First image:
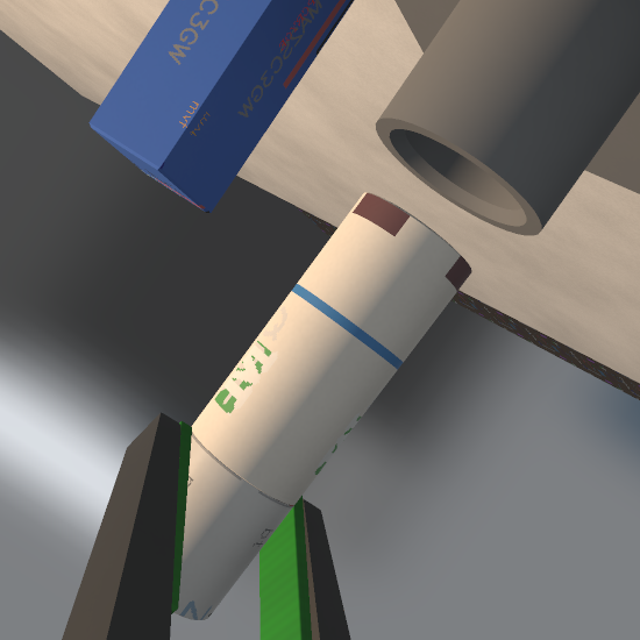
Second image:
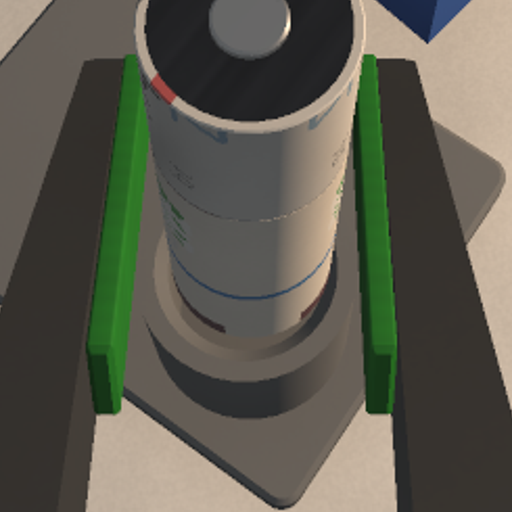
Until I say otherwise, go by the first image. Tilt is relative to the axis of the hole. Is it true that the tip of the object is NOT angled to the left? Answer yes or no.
yes

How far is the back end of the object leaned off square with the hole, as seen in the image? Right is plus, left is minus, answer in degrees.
-2°

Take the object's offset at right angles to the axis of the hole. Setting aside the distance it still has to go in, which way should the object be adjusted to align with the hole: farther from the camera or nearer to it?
Farther

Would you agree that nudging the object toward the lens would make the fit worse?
Yes

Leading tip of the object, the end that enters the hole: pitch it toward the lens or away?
Away

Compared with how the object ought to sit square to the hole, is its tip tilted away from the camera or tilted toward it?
Toward it
